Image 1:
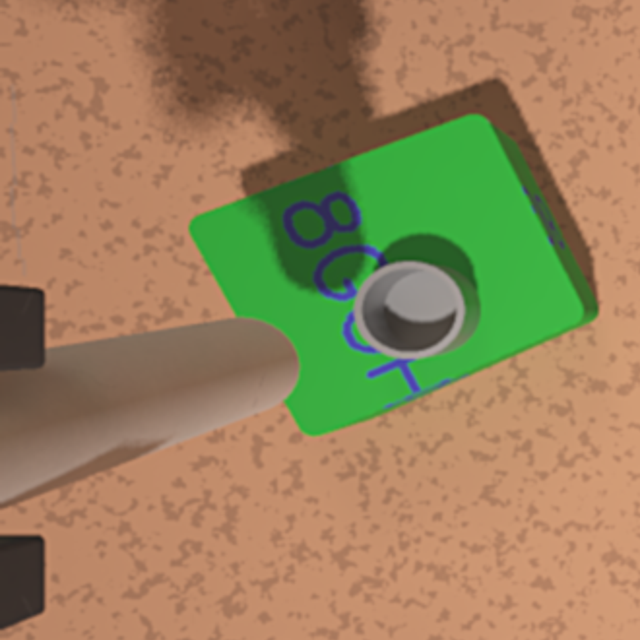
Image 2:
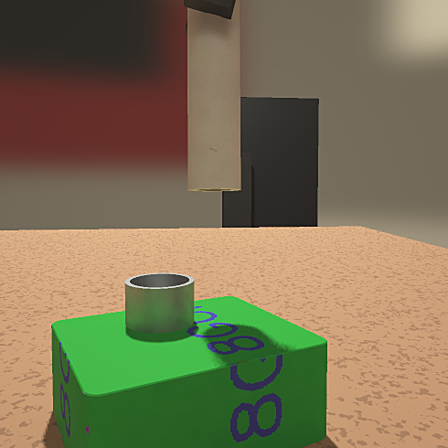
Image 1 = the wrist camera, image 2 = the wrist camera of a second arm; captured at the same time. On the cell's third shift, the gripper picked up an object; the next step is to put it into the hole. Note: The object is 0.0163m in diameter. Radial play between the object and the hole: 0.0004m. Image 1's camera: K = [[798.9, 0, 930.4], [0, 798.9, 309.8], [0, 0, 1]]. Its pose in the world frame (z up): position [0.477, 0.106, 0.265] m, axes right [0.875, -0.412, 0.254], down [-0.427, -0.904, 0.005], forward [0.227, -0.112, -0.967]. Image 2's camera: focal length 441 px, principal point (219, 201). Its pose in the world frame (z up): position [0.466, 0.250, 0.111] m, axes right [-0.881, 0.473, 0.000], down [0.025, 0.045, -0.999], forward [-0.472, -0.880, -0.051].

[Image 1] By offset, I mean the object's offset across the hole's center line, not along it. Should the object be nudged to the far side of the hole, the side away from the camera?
No
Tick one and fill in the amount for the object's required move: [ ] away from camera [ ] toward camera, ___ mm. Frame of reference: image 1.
Toward camera, 17 mm
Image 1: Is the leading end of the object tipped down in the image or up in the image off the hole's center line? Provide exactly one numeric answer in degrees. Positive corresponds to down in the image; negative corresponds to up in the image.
-5
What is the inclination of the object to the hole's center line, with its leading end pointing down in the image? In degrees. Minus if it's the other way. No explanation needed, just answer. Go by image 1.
-5
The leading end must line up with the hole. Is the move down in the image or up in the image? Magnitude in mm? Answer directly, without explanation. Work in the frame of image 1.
up, 8 mm
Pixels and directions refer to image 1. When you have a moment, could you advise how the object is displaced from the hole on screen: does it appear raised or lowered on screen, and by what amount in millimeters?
Lowered, 8 mm
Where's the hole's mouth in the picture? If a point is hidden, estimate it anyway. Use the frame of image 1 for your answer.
(410, 310)
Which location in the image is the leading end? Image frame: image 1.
(242, 366)
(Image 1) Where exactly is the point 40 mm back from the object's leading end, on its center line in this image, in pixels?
(46, 418)
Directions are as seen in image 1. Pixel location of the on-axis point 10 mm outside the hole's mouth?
(390, 310)
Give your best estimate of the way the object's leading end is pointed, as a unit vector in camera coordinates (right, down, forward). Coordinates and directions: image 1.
[-0.25, -0.09, 0.96]
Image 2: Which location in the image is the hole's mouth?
(159, 280)
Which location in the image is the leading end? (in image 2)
(214, 190)
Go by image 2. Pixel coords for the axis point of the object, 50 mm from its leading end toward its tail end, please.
(213, 29)
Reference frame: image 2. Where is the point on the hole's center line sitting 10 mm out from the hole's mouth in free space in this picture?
(159, 245)
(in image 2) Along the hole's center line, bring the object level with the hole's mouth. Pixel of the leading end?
(214, 272)
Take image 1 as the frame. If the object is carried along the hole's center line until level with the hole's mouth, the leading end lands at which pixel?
(317, 356)
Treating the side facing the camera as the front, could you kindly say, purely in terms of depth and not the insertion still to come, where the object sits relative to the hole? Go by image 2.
Behind it
